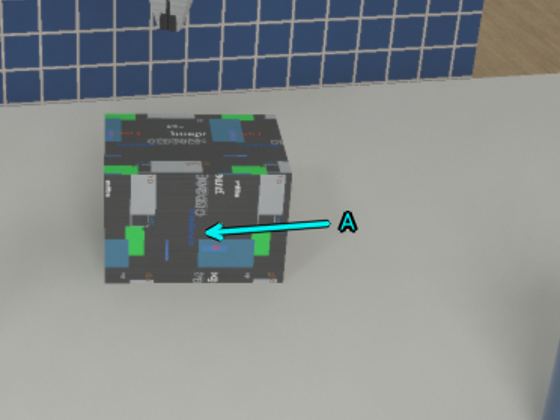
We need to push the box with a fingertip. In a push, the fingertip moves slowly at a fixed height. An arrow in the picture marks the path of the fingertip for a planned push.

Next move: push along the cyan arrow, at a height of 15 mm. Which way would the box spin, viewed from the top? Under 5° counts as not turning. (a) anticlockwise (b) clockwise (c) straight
b
